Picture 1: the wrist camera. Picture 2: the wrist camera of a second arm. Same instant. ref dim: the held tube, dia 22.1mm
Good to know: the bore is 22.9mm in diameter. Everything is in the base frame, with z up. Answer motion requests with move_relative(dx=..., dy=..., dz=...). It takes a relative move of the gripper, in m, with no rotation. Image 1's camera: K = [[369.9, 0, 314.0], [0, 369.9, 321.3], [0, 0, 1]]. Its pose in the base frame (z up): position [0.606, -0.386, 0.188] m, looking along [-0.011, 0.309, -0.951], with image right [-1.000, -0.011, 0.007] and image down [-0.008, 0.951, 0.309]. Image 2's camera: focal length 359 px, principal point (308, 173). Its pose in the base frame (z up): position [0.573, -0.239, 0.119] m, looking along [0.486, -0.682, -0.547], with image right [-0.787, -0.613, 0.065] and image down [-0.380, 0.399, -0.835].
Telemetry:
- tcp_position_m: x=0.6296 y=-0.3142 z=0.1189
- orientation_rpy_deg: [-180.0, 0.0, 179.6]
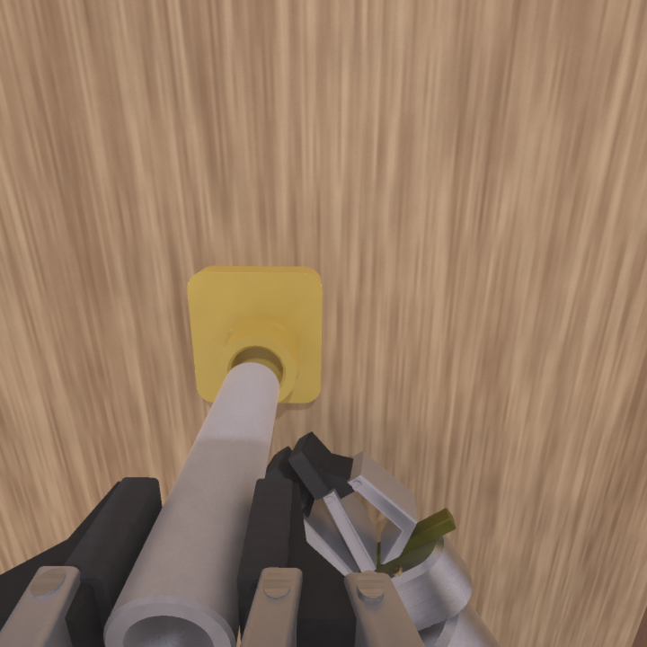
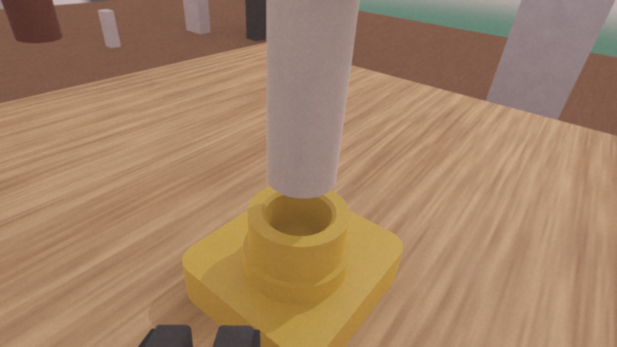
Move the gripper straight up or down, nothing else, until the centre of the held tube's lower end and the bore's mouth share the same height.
move_relative(dx=0.0000, dy=0.0000, dz=-0.0134)
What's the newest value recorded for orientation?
[-180.0, 0.0, 179.6]
